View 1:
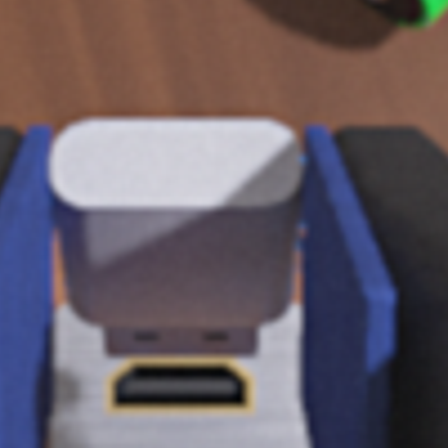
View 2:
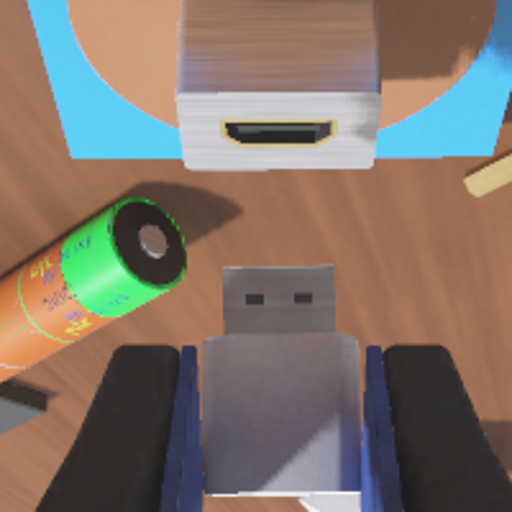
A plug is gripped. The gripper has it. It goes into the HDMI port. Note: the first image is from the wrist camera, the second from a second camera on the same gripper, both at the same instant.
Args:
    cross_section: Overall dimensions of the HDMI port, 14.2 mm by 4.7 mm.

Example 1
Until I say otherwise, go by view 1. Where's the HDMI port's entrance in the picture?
(180, 385)
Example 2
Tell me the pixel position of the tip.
(181, 337)
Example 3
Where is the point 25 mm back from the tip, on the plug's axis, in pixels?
(177, 187)
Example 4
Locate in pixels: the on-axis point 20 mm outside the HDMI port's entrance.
(179, 347)
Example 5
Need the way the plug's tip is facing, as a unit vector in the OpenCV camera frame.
[0.02, 0.54, 0.84]
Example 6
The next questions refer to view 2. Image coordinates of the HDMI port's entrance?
(278, 132)
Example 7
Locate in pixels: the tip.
(278, 269)
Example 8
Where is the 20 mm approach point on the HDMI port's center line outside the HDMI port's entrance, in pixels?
(280, 261)
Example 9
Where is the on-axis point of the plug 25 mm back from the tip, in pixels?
(281, 465)
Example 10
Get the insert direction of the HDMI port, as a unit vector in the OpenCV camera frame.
[-0.01, -0.90, 0.43]
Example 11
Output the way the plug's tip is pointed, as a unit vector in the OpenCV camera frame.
[-0.02, -0.99, 0.16]
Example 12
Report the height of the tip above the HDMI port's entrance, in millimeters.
21 mm
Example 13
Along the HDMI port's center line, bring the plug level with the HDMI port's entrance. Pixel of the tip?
(277, 136)
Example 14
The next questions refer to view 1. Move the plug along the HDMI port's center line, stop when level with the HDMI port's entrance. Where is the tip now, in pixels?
(182, 378)
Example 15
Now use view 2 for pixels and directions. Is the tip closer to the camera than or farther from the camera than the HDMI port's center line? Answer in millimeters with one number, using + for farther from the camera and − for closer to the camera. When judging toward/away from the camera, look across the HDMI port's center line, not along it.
+1
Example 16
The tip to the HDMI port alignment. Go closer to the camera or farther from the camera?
Closer
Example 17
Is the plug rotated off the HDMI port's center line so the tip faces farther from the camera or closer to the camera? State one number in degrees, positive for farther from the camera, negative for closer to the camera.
-16
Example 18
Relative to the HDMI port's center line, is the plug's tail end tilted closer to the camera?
No
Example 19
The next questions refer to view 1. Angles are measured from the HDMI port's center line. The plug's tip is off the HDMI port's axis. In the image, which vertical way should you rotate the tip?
Up
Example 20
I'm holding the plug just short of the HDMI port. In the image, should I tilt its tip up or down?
Up
